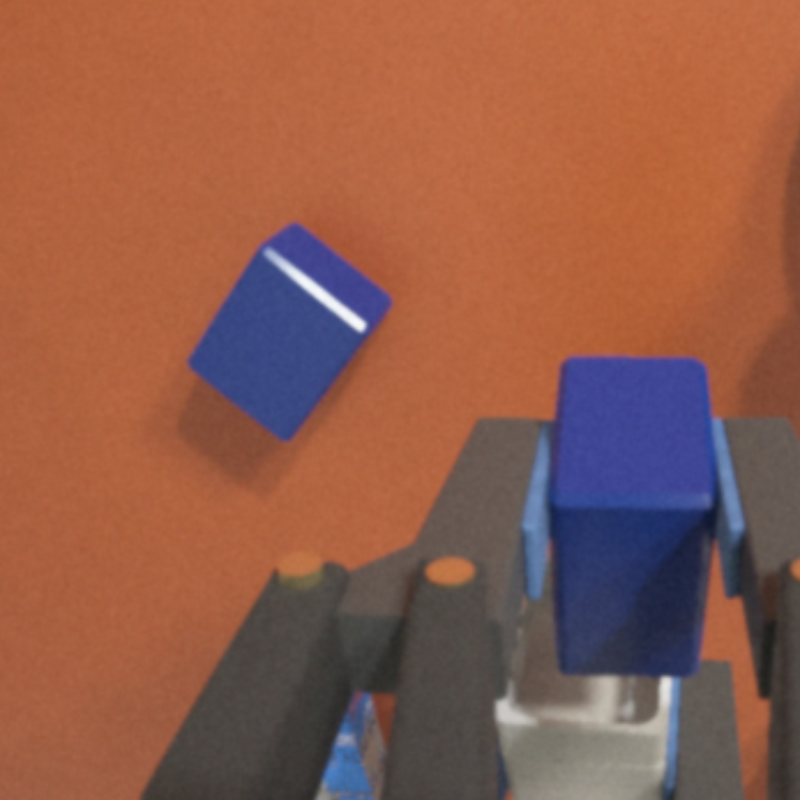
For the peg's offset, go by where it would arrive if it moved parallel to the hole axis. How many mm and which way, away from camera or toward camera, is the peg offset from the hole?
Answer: 1 mm toward the camera.

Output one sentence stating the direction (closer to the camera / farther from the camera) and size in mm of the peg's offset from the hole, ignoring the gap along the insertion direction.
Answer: The peg is 1 mm closer to the camera.

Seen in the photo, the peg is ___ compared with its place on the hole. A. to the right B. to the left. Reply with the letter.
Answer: A

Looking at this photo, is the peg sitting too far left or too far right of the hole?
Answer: It's sitting too far right.

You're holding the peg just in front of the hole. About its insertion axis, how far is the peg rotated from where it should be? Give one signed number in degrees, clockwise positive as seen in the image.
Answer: -4°

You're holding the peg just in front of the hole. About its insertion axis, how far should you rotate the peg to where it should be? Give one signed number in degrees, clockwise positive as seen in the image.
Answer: +4°

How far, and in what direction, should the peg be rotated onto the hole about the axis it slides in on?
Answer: 4 degrees clockwise
